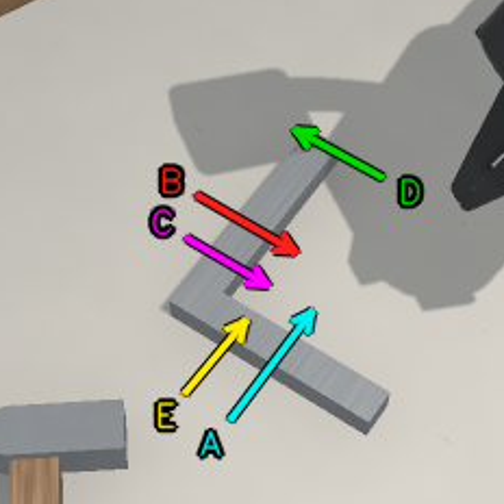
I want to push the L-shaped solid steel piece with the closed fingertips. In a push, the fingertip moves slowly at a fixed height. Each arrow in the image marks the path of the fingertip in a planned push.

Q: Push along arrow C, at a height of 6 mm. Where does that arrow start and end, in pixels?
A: From (187, 238) to (266, 284)

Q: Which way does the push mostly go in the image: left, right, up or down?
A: right

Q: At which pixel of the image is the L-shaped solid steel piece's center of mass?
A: (272, 284)

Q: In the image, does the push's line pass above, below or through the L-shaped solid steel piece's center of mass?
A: Through it

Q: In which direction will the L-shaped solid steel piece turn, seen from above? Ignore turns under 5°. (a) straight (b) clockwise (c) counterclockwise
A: a
